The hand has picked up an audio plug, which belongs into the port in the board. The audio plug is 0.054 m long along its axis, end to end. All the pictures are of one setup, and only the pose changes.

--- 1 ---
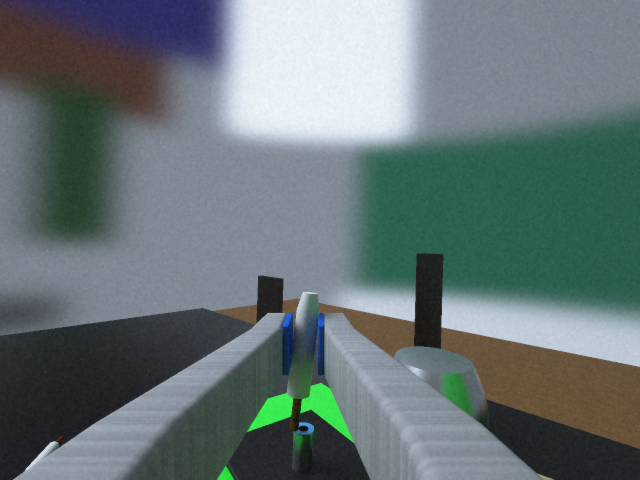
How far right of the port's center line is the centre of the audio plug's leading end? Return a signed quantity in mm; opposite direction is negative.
-3.8

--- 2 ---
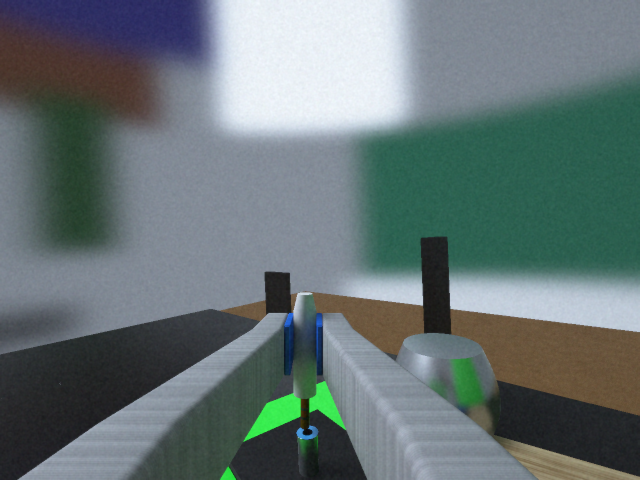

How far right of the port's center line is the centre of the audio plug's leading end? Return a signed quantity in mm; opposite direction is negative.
-0.9

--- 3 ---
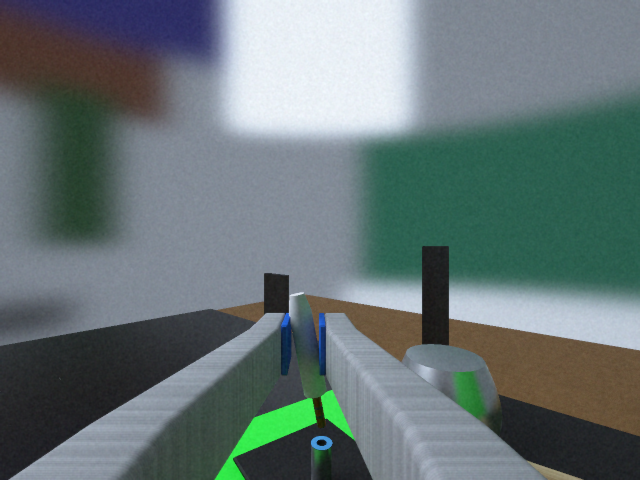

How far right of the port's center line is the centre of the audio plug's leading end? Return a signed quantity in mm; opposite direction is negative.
0.1

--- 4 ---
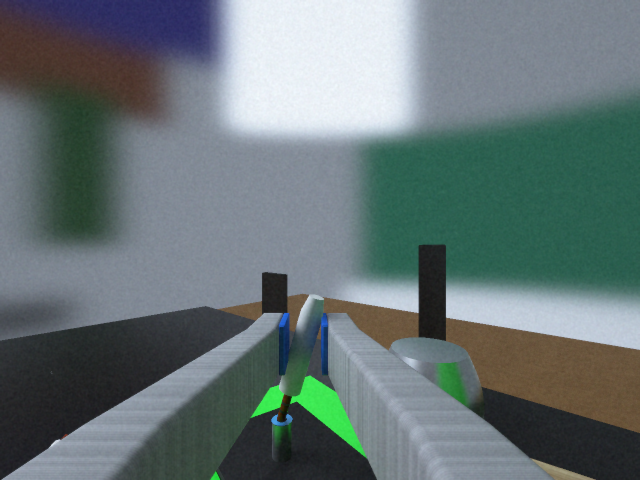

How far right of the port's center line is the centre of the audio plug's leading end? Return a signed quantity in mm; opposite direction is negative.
-0.5

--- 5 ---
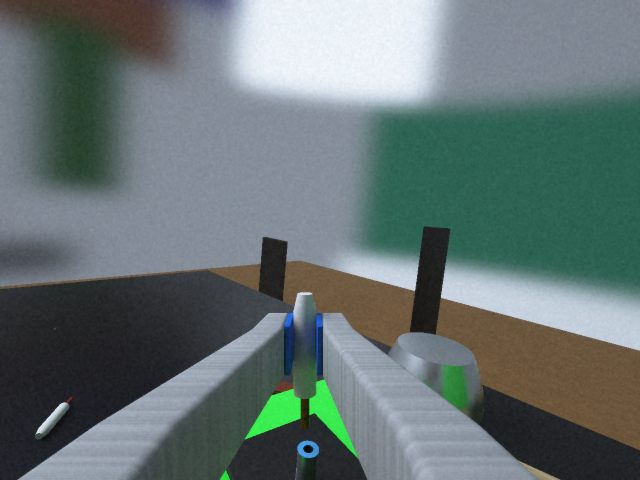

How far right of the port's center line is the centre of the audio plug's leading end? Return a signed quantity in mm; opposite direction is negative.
-2.1

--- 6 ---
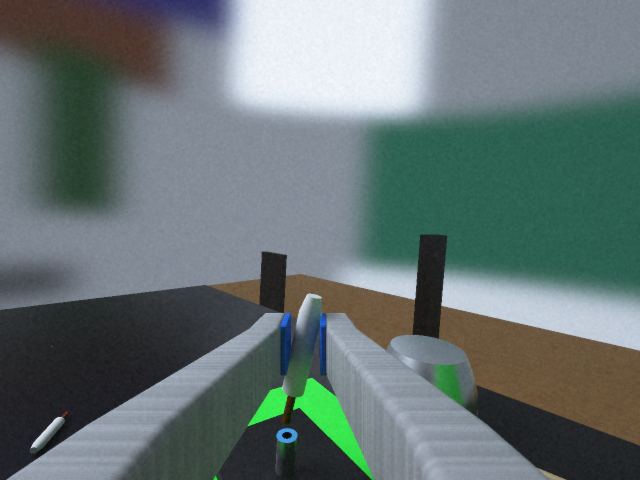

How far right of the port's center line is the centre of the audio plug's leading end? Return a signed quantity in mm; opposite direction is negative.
-0.7
